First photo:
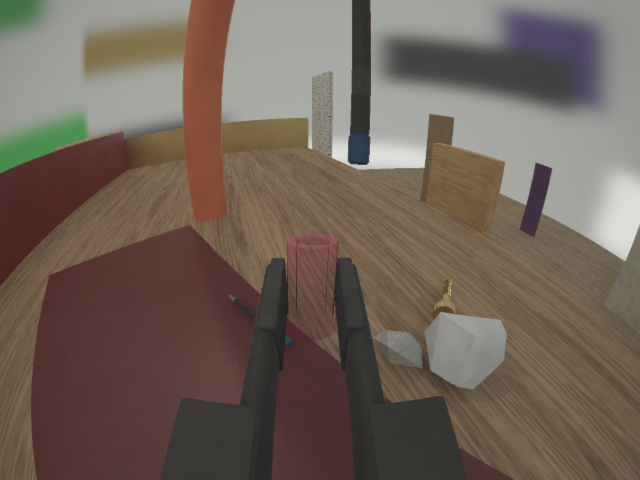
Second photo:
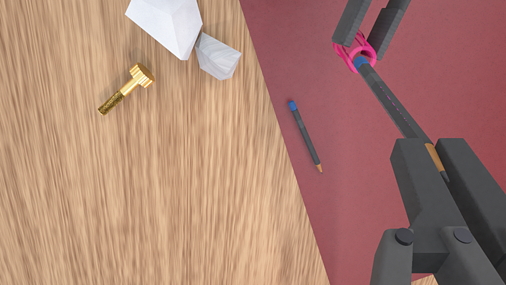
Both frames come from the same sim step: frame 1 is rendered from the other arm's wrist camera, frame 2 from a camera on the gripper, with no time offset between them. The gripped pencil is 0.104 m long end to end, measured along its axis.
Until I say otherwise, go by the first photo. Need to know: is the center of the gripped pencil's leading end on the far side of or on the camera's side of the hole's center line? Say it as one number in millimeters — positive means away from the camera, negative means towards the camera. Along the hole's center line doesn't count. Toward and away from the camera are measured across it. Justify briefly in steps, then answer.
The first photo: leading end at [358, 164], hole at [312, 239]
The second photo: leading end at [359, 61], hole at [362, 60]
Let g be the gap along the axis, d the offset away from the first photo's camera, and s the offset to the right in the first photo
s ≈ 14.5 mm
In the first photo it looks 25.3 mm out along the axis: 0.96 g + 0.29 d - 0.02 s = 25.3
In the second photo it looks -1.7 mm across the axis (right is positive): -0.94 d - 0.33 s = -1.7
Solving: g = 27.6 mm, d = -3.3 mm
=> -3.3
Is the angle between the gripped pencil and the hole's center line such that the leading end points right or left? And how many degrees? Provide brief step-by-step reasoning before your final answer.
Leading end at [358, 164]
50 mm back along its center line: [361, 27]
If it were straight, that would be at [361, 27]
The difference has a component of 0.1 px left
At about 2.91 px/mm, that's 0.1 / 2.91 = 0.0 mm
Its back end leans asin(0.0 / 50) = 0° that way
=> 0 degrees
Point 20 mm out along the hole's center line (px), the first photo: [314, 184]
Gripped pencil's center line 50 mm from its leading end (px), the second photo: [390, 103]
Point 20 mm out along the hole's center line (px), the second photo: [371, 72]
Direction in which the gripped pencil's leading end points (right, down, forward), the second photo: [-0.03, -0.56, 0.83]
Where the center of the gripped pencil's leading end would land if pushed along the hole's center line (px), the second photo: [347, 45]
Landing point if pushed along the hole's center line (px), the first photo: [353, 244]
